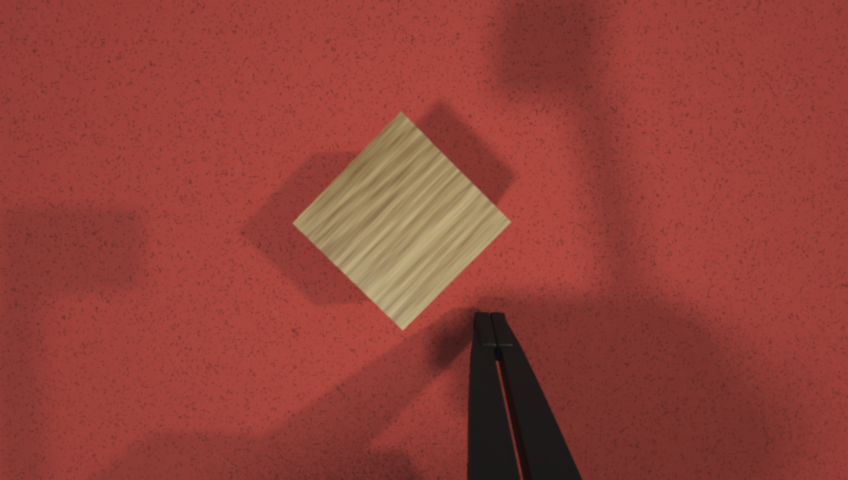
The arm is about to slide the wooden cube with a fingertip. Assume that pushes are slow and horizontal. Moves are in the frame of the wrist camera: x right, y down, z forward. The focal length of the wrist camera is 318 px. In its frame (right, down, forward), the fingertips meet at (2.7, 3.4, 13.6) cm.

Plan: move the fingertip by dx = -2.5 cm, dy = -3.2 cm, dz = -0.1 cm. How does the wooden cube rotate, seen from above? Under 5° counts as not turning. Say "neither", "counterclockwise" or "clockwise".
neither

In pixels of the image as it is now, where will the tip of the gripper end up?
(430, 244)
